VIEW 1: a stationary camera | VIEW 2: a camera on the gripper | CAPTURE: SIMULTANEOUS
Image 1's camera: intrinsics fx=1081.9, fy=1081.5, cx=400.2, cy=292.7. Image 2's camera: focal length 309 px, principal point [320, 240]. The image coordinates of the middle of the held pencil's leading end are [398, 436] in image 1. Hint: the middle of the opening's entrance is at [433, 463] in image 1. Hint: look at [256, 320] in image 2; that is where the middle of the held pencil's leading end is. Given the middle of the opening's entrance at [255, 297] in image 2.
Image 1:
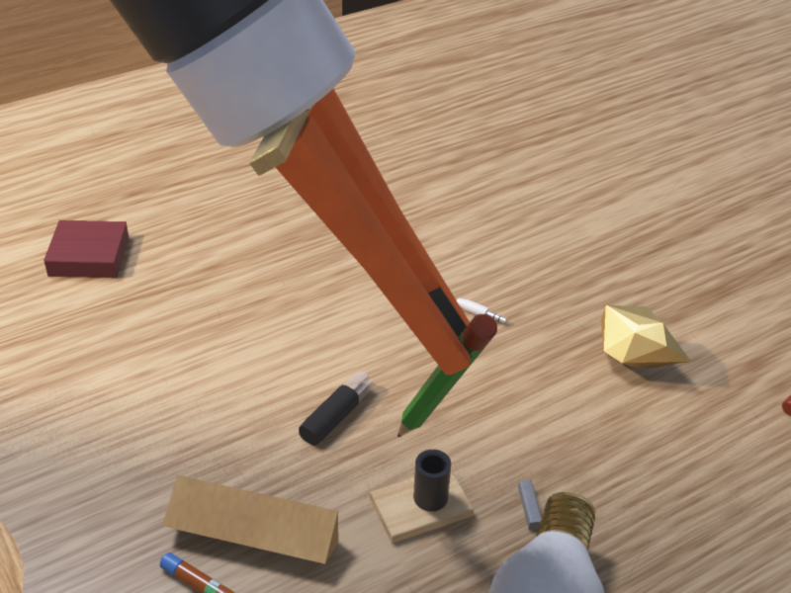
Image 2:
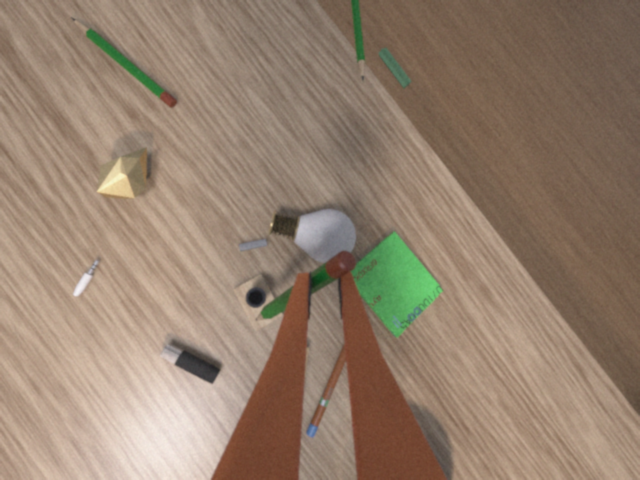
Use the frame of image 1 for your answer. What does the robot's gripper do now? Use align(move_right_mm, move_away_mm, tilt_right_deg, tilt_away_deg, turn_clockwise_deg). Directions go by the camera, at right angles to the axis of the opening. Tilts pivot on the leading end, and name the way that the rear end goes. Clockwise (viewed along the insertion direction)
align(18.3, -0.2, -14, 20, 0)
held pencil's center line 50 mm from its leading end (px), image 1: [425, 401]
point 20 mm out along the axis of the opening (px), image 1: [435, 437]
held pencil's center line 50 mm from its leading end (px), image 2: [279, 304]
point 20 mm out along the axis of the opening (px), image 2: [255, 297]
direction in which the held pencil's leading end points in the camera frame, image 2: [-0.49, 0.42, 0.77]
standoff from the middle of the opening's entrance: 18.9 mm
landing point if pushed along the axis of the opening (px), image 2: [256, 318]
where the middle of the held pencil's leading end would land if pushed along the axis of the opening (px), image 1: [397, 460]
